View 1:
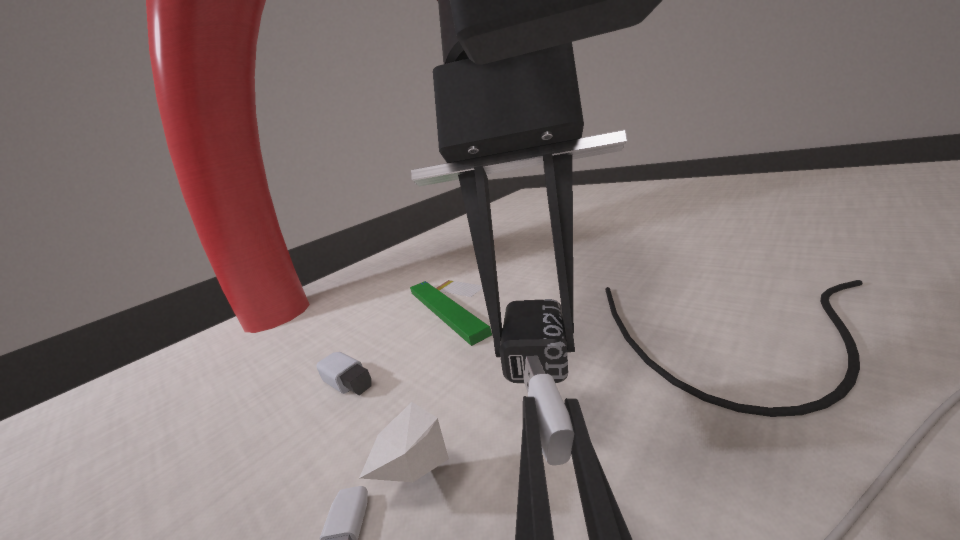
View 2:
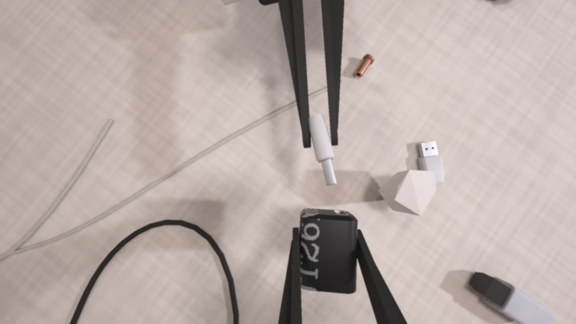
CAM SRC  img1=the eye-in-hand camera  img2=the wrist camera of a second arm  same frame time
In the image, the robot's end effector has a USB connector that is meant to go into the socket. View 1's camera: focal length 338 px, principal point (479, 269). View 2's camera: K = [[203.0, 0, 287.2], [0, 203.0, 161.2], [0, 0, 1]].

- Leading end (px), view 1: (530, 368)
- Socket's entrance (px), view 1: (516, 367)
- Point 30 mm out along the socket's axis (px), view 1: (512, 425)
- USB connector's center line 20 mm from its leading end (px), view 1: (546, 410)
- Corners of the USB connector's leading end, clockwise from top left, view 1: (525, 355), (537, 355), (535, 380), (523, 381)
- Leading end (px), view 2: (331, 184)
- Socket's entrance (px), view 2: (340, 212)
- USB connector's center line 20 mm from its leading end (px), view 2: (322, 144)
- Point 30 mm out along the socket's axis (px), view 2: (342, 156)
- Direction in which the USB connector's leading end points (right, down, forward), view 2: [0.21, 0.97, -0.12]
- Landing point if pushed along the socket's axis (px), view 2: (330, 215)
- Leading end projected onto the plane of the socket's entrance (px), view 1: (531, 343)
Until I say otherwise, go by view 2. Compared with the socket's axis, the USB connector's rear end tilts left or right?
Left
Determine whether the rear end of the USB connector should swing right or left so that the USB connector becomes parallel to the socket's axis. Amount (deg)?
Right, 15°
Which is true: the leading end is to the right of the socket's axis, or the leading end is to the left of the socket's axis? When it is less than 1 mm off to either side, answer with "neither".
Left
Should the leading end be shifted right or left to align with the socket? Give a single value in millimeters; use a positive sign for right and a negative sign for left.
4.8
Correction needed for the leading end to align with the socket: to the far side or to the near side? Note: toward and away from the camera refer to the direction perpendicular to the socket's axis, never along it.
Far side
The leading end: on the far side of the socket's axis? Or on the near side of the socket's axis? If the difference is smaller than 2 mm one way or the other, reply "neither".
Near side
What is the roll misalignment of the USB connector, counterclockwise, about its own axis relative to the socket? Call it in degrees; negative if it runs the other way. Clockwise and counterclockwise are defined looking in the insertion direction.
-9
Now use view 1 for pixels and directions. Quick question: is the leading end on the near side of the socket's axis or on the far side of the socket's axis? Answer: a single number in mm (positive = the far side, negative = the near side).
-13.2
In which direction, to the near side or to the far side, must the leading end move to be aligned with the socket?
Far side
